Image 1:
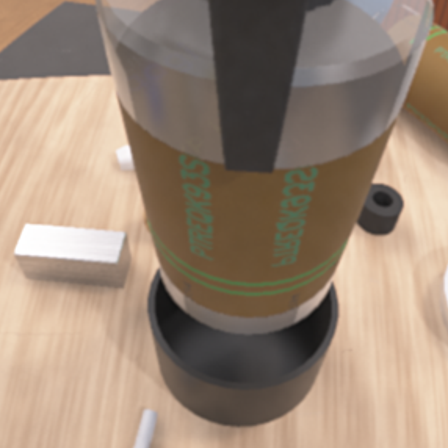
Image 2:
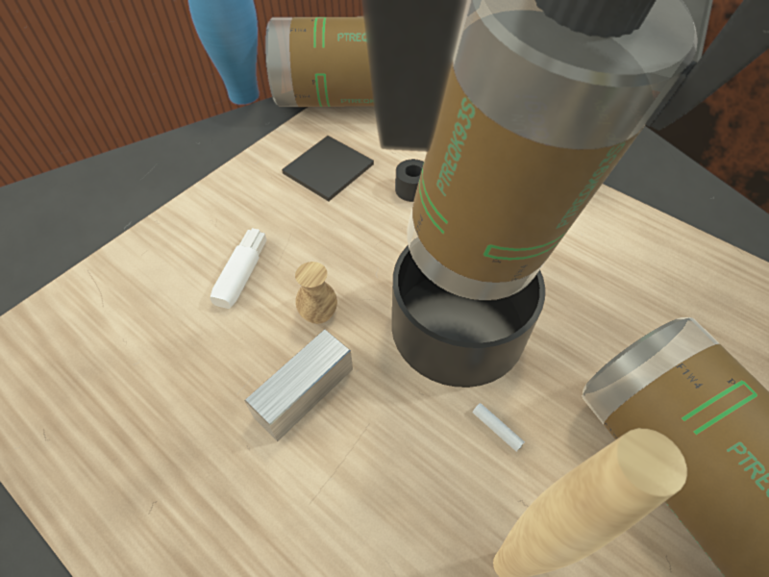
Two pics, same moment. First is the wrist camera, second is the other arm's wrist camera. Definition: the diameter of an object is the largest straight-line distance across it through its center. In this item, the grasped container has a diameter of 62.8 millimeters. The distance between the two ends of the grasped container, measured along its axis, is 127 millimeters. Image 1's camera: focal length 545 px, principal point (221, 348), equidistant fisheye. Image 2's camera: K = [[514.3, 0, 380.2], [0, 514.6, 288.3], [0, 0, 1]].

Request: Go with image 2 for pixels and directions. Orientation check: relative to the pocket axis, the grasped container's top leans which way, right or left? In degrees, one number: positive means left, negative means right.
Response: -8

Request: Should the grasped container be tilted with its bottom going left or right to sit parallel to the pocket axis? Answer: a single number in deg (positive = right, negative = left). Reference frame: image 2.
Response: 8

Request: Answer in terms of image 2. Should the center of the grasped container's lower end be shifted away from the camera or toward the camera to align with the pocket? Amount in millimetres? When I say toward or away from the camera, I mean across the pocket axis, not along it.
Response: Toward, 0.5 mm

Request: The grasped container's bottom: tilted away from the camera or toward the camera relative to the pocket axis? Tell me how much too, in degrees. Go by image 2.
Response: Away, 4°

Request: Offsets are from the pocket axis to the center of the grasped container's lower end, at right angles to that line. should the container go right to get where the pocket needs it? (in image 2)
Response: yes
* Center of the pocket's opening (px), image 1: (243, 300)
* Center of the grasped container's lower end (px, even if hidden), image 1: (247, 252)
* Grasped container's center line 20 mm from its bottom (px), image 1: (249, 223)
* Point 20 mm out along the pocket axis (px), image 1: (246, 271)
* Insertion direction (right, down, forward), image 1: [-0.01, 0.45, 0.89]
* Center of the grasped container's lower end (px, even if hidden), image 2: (473, 242)
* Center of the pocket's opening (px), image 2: (468, 281)
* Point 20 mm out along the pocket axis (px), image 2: (473, 256)
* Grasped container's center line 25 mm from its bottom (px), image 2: (489, 208)
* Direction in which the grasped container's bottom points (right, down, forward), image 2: [-0.11, 0.49, 0.87]
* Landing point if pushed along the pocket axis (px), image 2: (465, 279)
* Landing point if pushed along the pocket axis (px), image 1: (243, 296)
